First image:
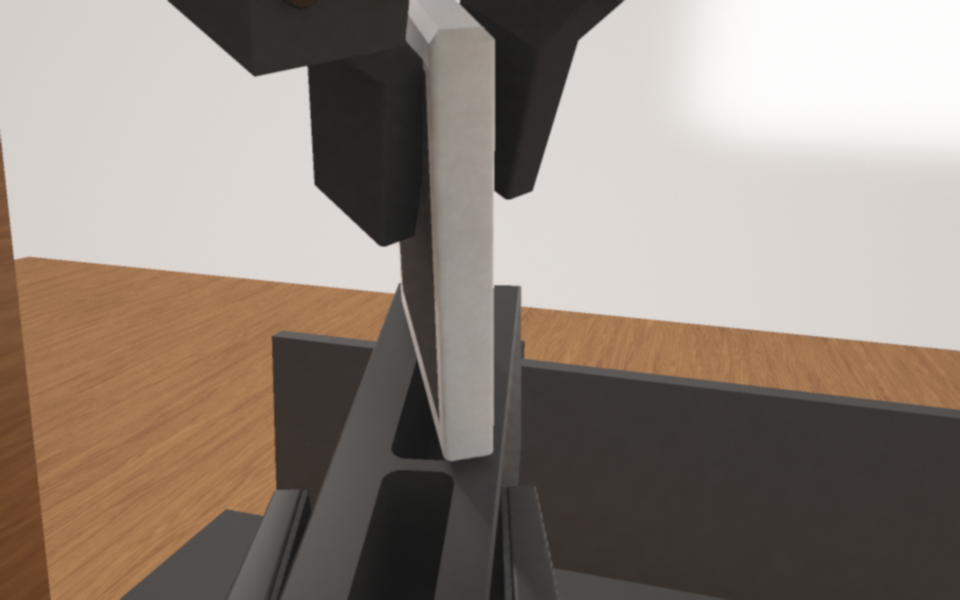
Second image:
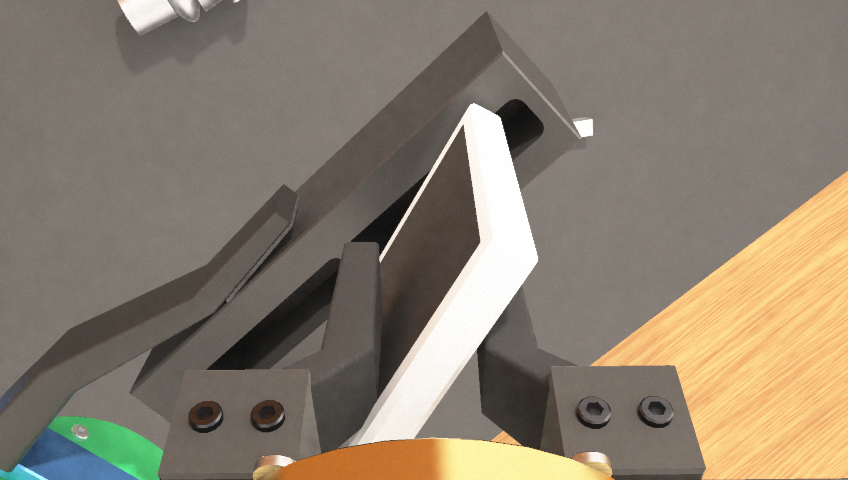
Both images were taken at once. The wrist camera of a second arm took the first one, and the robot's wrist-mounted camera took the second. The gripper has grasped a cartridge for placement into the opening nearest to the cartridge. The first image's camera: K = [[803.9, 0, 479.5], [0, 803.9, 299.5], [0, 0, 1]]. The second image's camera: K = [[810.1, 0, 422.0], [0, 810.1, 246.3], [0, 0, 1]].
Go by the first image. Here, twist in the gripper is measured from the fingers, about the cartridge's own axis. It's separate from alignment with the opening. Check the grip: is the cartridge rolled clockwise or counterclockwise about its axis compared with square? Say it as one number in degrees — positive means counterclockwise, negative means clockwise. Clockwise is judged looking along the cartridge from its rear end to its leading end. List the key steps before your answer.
Across its leading end, its midline runs from x=427, y=372 to x=455, y=368
Square in the fingers, that would run from x=430, y=376 to x=452, y=364
So it's rolled about 29° clockwise
So: -29
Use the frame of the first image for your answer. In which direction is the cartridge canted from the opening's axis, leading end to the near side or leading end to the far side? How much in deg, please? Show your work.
Leading end at x=441, y=370
50 mm back along its center line: x=430, y=66
If it were straight, that would be at x=424, y=64
The difference has a component of 1.8 px to the near side
At about 1.81 px/mm, that's 1.8 / 1.81 = 1.0 mm
Its rear end leans asin(1.0 / 50) = 1° that way, so its leading end points to the far side
So: 1 degree to the far side
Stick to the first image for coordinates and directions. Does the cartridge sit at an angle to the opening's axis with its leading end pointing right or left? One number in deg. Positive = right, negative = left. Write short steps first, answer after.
Leading end at x=441, y=370
50 mm back along its center line: x=430, y=66
If it were straight, that would be at x=424, y=64
The difference has a component of 6.1 px right
At about 7.47 px/mm, that's 6.1 / 7.47 = 0.8 mm
Its rear end leans asin(0.8 / 50) = 1° that way, so its leading end points left
So: -1
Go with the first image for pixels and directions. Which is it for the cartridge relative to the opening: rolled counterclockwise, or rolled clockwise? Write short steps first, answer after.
Across its leading end, its midline runs from x=427, y=372 to x=455, y=368
Matched to the opening, that would run from x=427, y=369 to x=456, y=371
So it's rolled about 18° counterclockwise
So: Counterclockwise
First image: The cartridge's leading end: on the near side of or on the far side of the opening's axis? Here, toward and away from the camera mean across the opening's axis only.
Near side
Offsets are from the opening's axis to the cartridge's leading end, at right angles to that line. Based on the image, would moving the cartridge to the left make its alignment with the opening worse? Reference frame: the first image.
Yes
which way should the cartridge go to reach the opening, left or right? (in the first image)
right
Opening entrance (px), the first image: x=445, y=362
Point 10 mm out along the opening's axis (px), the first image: x=442, y=311
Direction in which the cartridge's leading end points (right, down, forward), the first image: [0.01, 0.86, 0.51]
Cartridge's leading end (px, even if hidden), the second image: x=430, y=201
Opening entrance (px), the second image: x=442, y=190
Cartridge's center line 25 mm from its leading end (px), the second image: x=432, y=258
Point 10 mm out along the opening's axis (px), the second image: x=444, y=209
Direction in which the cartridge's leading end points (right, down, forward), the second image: [0.00, -0.47, 0.88]
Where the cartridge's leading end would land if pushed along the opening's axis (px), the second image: x=430, y=199
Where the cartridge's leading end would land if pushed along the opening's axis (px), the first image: x=441, y=374
